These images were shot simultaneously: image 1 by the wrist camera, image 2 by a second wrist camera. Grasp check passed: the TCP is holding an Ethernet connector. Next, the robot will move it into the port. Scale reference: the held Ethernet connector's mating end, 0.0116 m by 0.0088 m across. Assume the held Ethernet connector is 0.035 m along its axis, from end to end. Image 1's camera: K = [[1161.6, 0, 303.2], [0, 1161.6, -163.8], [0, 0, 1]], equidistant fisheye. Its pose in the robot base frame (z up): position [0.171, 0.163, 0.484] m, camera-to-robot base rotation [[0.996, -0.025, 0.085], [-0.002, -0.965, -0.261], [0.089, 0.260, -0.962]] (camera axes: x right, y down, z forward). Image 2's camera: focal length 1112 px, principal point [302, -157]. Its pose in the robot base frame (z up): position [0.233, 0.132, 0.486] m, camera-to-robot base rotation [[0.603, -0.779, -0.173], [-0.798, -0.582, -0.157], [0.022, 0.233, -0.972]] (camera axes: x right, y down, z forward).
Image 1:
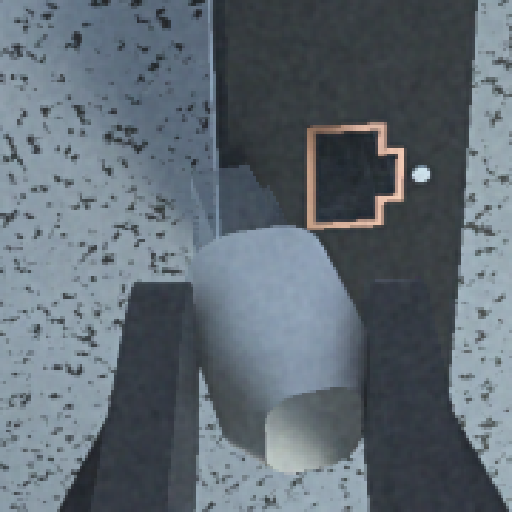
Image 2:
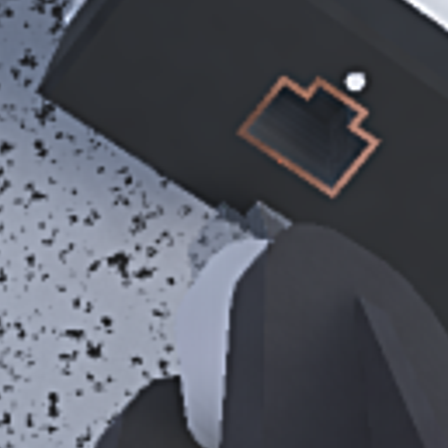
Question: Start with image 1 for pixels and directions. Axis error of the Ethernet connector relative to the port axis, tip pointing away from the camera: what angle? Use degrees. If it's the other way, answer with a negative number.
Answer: -4
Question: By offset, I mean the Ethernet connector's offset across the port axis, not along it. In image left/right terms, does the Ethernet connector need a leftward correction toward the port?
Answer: No
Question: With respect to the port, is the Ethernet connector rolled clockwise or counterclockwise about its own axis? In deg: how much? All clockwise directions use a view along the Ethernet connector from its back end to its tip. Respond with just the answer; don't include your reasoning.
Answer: 0°
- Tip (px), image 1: [220, 209]
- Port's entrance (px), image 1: [346, 177]
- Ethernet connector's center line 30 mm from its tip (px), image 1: [297, 391]
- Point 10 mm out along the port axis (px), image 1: [357, 226]
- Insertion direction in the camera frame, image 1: [-0.09, -0.26, 0.96]
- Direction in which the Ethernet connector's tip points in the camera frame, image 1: [-0.29, -0.30, 0.91]
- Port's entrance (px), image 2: [308, 137]
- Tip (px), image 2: [245, 250]
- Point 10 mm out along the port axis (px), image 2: [311, 183]
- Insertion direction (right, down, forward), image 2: [-0.02, -0.23, 0.97]
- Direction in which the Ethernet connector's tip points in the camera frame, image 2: [-0.18, -0.10, 0.98]
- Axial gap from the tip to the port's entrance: 2.7 mm
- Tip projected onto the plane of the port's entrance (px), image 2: [246, 236]
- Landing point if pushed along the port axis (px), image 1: [220, 196]
